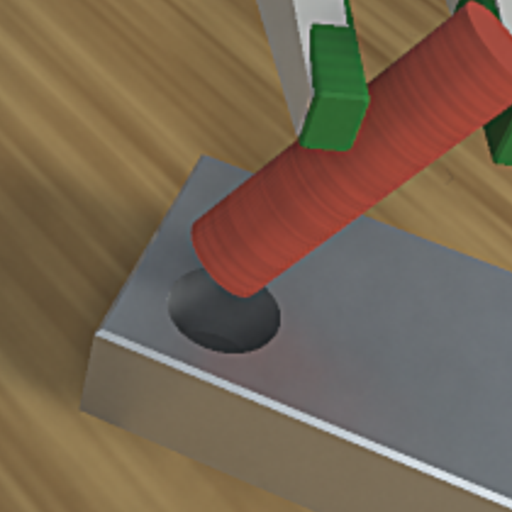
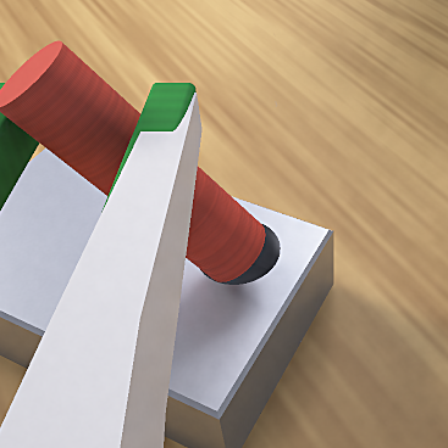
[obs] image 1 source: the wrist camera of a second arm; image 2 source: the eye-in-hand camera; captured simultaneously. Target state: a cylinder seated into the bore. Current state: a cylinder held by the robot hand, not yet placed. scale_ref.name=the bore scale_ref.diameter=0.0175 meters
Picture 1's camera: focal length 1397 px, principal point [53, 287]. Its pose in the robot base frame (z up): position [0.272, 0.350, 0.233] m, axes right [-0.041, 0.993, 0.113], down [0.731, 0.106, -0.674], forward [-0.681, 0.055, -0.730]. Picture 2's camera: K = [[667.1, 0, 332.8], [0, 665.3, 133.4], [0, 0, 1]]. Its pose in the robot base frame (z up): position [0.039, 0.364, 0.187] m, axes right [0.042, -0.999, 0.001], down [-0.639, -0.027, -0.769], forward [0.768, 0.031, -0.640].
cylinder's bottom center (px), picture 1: [224, 257]
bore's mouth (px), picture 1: [224, 309]
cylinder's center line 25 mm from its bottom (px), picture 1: [350, 160]
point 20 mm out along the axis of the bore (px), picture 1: [252, 215]
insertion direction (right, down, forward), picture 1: [-0.11, 0.67, 0.73]
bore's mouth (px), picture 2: [238, 250]
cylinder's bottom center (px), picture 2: [236, 250]
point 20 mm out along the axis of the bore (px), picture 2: [228, 181]
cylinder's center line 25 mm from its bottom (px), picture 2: [147, 174]
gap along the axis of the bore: 6.1 mm
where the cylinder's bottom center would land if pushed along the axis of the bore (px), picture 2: [239, 270]
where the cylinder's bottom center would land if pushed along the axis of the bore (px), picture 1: [216, 284]
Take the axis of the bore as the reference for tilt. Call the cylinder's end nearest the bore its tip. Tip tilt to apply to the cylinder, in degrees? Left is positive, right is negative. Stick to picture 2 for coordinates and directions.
+33°
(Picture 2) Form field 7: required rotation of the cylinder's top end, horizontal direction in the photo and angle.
Right, 33°
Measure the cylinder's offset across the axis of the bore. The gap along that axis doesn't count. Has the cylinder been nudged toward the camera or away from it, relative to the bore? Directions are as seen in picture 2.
Toward it
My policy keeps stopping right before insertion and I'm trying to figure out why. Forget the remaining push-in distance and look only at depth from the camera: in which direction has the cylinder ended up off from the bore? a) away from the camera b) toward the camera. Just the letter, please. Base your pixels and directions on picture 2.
b
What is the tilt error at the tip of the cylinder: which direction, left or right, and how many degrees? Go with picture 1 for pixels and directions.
Left, 32°
